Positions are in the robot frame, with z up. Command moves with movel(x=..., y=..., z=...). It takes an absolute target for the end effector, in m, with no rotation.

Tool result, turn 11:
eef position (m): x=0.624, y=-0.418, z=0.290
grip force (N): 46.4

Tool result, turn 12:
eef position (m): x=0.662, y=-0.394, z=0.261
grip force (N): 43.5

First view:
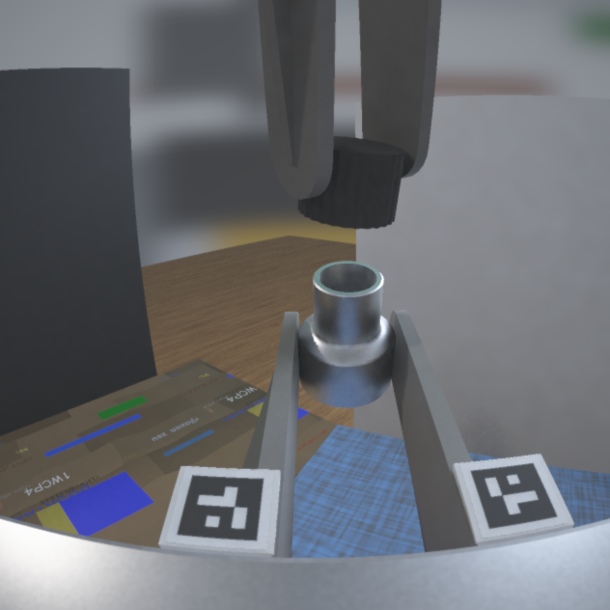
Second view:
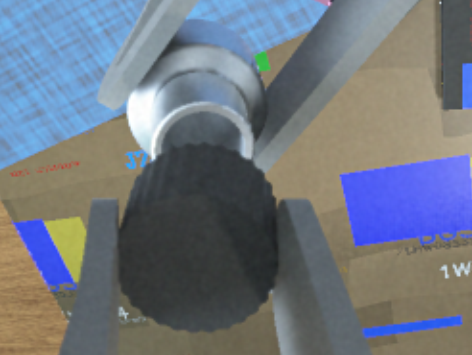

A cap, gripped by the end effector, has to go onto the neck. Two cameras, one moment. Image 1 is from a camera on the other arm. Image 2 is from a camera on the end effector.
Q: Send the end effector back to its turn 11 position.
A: movel(x=0.624, y=-0.418, z=0.290)
